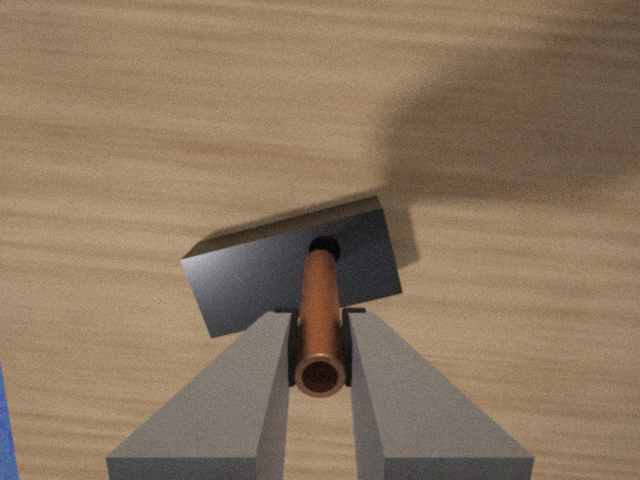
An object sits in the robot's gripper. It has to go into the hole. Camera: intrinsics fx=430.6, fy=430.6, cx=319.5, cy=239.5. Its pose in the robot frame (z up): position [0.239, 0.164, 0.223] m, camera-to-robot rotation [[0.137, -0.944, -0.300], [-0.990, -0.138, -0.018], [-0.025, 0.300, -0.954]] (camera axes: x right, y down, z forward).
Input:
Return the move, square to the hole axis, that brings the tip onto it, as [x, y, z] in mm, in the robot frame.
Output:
[2.0, -1.5, 0.0]
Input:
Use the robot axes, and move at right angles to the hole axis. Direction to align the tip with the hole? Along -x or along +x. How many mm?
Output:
2 mm +x
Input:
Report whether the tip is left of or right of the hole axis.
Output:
Left
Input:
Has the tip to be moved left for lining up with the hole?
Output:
No
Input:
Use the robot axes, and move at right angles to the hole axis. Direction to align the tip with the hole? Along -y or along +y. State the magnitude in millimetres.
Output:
2 mm -y
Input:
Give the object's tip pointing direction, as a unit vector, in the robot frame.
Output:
[0.00, 0.02, -1.00]
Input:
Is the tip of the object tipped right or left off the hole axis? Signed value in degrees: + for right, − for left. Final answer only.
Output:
-1
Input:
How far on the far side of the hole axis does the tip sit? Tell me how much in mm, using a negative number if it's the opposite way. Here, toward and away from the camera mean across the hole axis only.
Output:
2
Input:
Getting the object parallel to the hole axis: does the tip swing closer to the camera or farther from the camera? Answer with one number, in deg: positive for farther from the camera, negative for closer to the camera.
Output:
0
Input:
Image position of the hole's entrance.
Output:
x=324, y=251
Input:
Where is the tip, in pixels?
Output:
x=320, y=264
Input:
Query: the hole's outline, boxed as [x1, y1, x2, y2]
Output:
[308, 235, 341, 266]
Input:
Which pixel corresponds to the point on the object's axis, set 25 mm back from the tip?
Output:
x=320, y=289
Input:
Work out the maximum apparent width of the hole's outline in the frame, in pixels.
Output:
33
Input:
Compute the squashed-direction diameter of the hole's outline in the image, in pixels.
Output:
31
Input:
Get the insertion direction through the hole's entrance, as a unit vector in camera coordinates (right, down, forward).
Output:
[0.02, -0.30, 0.95]
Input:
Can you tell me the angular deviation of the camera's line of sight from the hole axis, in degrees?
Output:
19
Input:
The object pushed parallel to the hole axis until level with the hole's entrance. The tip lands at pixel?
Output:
x=320, y=255
